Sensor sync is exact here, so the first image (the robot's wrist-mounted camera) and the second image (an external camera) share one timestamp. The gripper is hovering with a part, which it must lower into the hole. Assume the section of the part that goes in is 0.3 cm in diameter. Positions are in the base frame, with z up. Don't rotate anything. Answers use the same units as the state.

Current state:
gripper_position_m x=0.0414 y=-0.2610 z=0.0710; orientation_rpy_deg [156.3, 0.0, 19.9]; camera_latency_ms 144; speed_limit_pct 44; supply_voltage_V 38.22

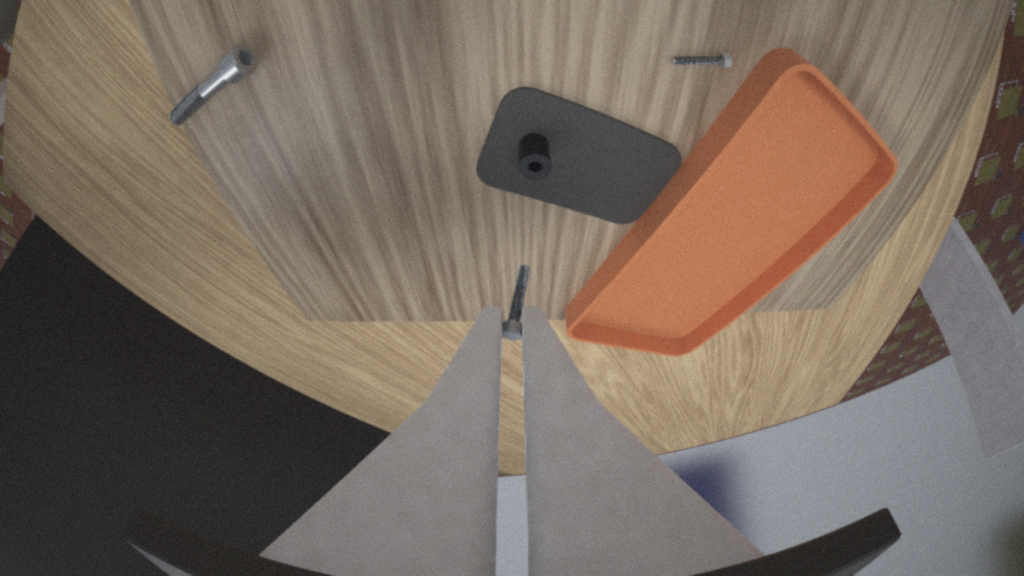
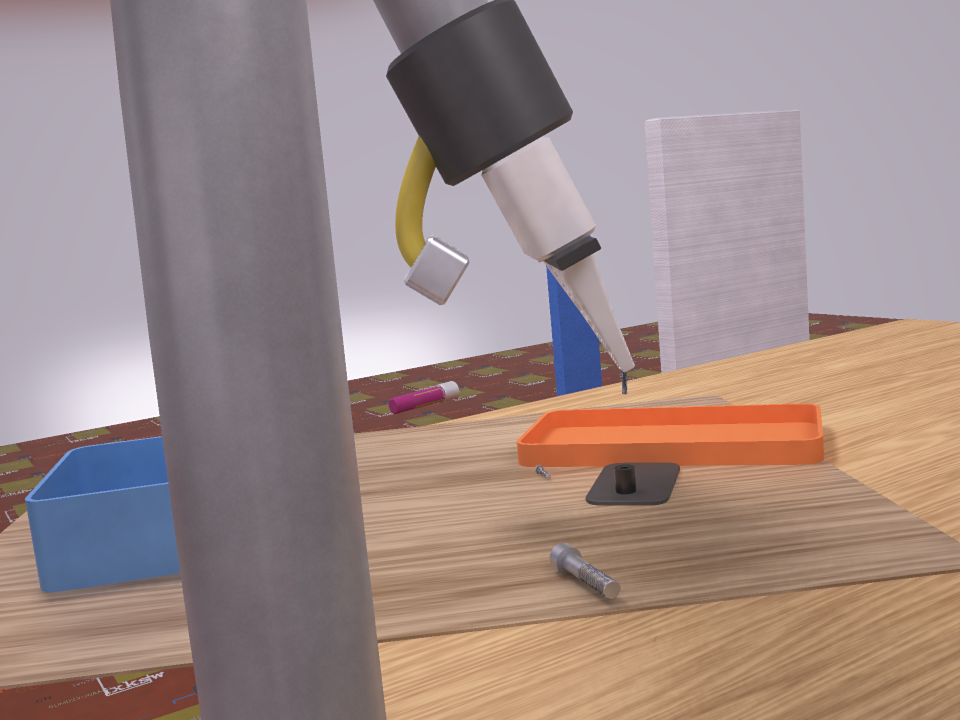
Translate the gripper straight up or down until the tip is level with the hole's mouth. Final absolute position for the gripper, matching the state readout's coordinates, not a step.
x=0.0414 y=-0.2610 z=0.0300
